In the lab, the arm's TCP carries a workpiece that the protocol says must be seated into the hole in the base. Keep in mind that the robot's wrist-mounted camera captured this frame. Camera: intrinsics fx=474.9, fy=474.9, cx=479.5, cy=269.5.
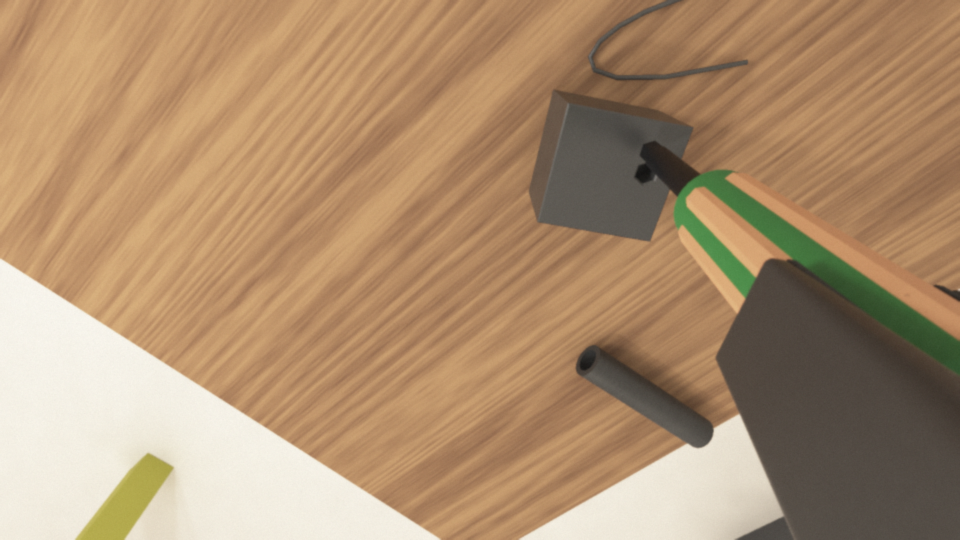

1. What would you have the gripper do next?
Tilt the workpiece's tail end 5° right, pivoting on its tip. Move the workpiece 0.0030 m right and 0.0105 m toward the bottom of the picture. Then guide it straight in.
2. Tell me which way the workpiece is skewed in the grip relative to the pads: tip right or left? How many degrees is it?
5° right
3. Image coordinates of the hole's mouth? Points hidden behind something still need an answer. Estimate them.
(646, 173)
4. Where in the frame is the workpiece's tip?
(650, 151)
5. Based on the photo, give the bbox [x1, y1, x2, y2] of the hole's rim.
[636, 162, 657, 183]
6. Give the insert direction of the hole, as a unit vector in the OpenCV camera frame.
[0.00, -0.46, 0.89]
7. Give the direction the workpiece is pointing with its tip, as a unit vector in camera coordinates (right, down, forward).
[0.09, -0.43, 0.90]
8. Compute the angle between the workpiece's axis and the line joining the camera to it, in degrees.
18
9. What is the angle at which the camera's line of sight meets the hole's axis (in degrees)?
25
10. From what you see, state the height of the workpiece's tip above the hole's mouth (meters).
0.0089
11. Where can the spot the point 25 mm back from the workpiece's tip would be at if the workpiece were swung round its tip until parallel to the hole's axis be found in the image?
(676, 170)
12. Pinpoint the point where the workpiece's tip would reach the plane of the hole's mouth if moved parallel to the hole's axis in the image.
(643, 146)
